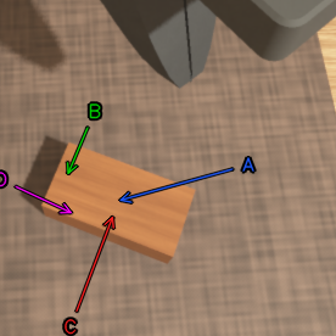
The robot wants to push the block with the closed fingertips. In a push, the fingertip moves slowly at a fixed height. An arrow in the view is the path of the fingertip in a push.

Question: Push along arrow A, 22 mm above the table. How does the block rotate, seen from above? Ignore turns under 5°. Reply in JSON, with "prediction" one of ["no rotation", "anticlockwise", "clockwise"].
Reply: {"prediction": "clockwise"}
